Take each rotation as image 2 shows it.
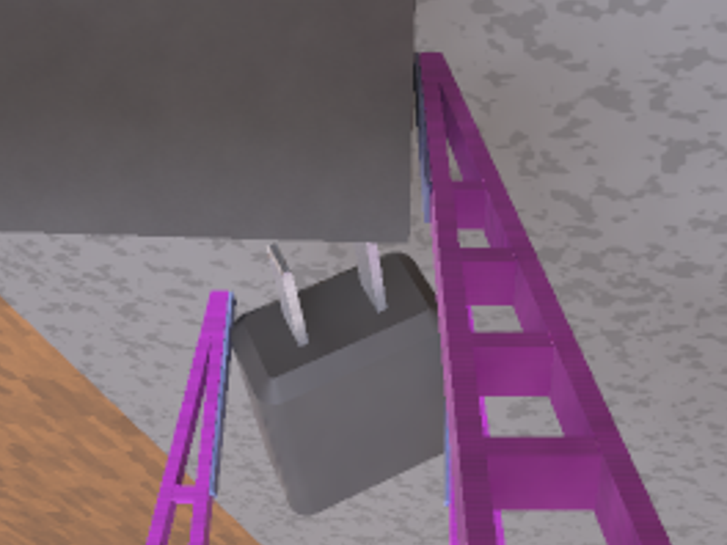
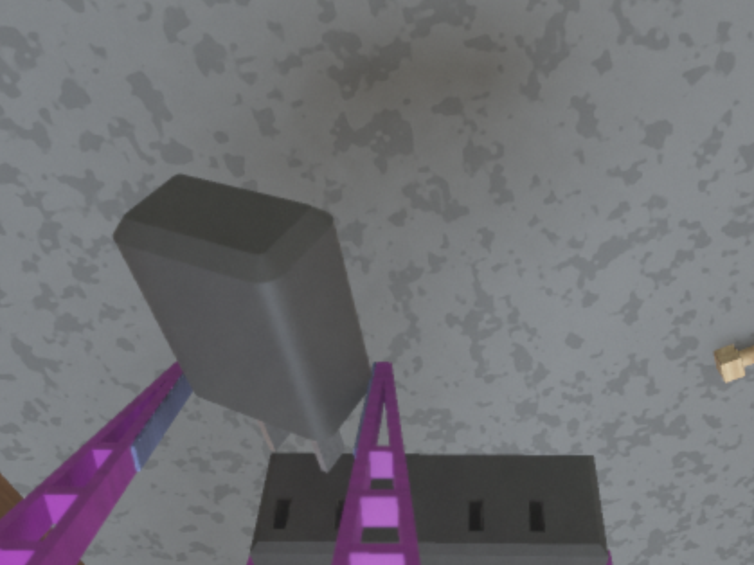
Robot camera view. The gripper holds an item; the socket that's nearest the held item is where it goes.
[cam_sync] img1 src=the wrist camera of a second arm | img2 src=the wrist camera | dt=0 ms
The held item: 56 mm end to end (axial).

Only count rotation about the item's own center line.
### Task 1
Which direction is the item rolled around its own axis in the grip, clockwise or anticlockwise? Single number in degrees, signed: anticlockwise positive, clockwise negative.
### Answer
-27

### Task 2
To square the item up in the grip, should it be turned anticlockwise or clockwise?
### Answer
Anticlockwise
